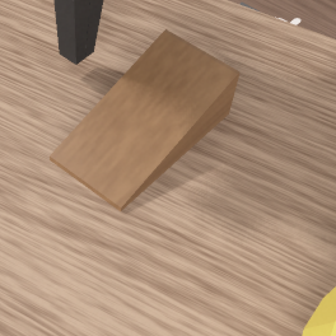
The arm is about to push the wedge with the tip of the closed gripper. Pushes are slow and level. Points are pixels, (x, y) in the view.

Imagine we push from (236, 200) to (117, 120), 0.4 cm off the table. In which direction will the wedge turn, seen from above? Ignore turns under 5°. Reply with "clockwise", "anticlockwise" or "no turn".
clockwise
